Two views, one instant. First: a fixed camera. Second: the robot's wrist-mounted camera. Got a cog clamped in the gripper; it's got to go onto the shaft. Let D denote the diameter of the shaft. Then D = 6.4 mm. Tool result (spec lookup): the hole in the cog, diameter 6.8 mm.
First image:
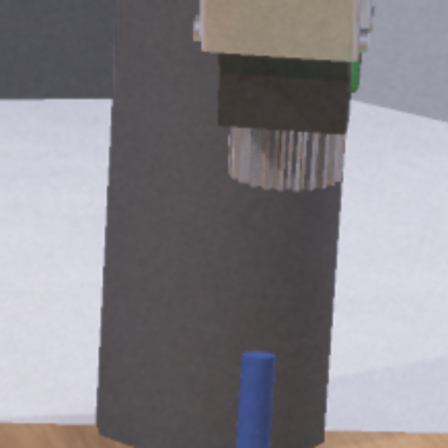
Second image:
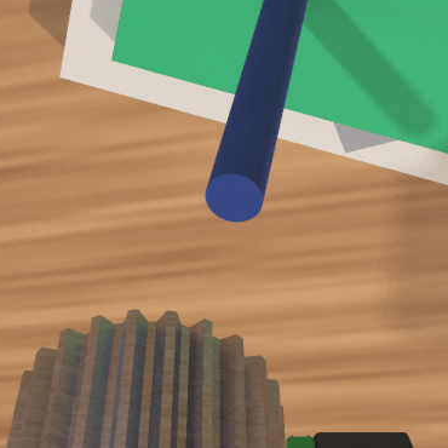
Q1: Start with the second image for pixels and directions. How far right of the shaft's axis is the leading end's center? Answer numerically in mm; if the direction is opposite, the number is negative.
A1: -2.3
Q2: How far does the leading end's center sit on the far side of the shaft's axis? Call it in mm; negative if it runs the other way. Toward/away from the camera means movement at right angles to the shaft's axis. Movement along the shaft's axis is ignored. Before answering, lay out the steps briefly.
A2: The second image: leading end at (150, 411), shaft at (234, 198)
The first image: leading end at (284, 173), shaft at (258, 354)
Let g be the gap along the axis, d the offset away from the second image's camera, and s the offset to the right in the second image
s ≈ -2.3 mm
In the second image it looks 18.7 mm out along the axis: 0.59 g + 0.81 d + 0.01 s = 18.7
In the first image it looks 34.5 mm out along the axis: 0.98 g + 0.05 d - 0.18 s = 34.5
Solving: g = 34.9 mm, d = -2.3 mm
Final answer: -2.3
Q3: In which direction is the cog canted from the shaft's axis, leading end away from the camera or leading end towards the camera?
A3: away
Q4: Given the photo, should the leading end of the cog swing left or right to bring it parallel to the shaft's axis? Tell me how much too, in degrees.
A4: right, 9°
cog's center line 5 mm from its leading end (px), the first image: (286, 148)
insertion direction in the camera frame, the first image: [-0.05, 0.96, 0.26]
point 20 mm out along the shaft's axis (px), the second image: (202, 318)
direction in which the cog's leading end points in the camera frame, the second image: [0.00, -0.51, 0.86]
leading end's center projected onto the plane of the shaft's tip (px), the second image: (218, 177)
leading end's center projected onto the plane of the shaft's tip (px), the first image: (273, 354)
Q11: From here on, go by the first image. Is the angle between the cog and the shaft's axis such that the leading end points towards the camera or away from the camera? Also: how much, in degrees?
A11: away, 9°
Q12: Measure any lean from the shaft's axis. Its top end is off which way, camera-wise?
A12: Toward the camera.
